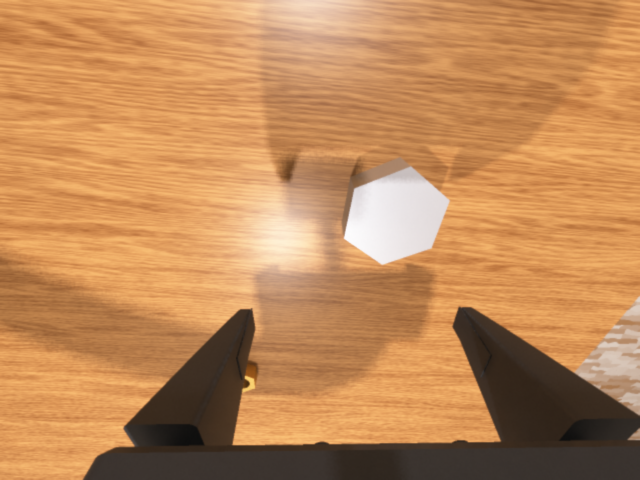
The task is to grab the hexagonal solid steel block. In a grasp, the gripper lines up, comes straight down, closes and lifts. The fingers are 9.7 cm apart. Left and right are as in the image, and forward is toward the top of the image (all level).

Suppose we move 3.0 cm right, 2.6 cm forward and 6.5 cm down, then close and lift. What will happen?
It's held firmly, and lifts cleanly.

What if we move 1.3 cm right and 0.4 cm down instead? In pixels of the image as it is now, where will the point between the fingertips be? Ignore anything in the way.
[380, 311]

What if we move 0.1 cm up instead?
[355, 318]

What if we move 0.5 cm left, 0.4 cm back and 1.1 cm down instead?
[341, 308]

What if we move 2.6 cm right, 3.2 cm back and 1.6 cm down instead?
[392, 337]

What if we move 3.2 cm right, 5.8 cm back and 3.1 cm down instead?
[390, 345]

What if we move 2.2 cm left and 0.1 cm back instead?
[308, 319]

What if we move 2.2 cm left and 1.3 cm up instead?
[307, 340]

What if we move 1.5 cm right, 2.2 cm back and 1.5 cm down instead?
[375, 326]
